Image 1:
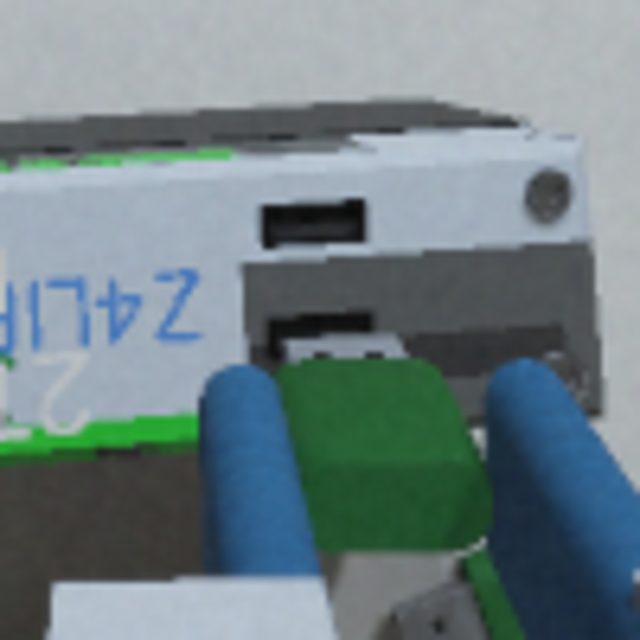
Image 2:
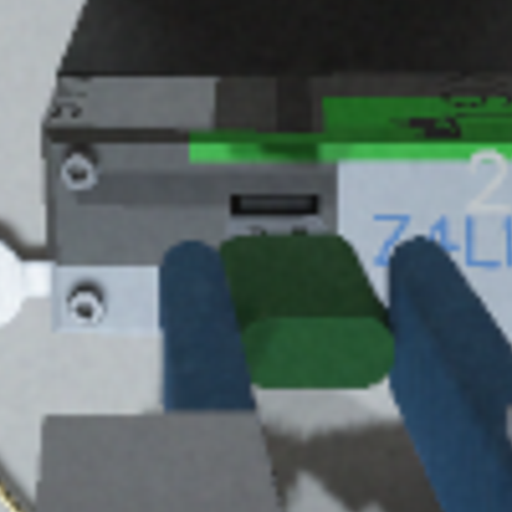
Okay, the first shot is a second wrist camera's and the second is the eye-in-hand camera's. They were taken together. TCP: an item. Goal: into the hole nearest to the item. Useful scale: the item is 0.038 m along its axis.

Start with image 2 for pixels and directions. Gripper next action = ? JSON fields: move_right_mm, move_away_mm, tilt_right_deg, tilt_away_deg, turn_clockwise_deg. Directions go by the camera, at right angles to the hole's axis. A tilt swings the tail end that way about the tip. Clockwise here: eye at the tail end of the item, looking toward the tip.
{"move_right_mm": 0.4, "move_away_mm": 0.8, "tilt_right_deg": -7, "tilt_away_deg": 8, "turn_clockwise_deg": -1}
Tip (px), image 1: (341, 357)
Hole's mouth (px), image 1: (320, 335)
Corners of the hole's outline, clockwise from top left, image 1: (264, 317), (373, 309), (376, 354), (267, 362)
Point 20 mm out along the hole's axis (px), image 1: (364, 373)
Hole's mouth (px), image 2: (275, 210)
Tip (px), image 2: (273, 233)
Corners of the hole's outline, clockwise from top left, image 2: (230, 194), (320, 194), (321, 227), (231, 226)
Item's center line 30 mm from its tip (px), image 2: (305, 323)
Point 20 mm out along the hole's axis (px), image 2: (277, 282)
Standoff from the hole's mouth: 8.3 mm
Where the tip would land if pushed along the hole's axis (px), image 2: (272, 205)
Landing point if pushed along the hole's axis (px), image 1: (324, 342)
